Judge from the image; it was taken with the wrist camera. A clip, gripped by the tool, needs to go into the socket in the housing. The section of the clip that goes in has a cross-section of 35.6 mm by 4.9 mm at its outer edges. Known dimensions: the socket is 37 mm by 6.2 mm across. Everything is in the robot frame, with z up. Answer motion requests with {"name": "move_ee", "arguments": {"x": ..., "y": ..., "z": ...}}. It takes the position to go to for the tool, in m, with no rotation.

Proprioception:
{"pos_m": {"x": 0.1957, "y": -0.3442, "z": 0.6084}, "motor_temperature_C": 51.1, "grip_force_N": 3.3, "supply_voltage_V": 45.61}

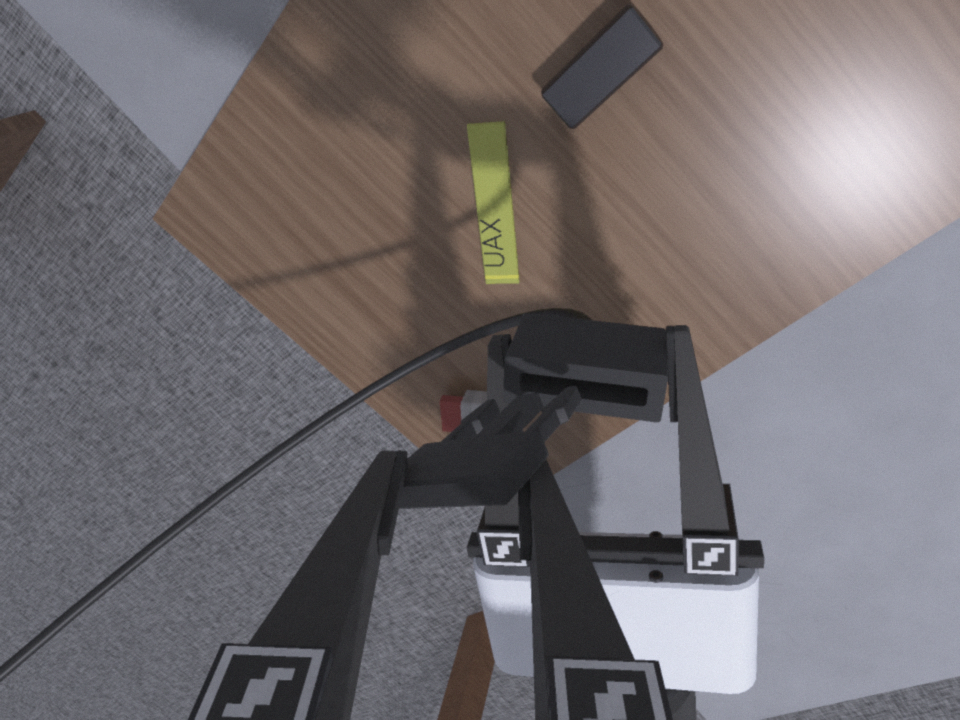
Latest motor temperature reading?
51.1 C
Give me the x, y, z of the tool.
{"x": 0.1957, "y": -0.3442, "z": 0.6084}
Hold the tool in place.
{"name": "move_ee", "arguments": {"x": 0.1957, "y": -0.3442, "z": 0.6084}}
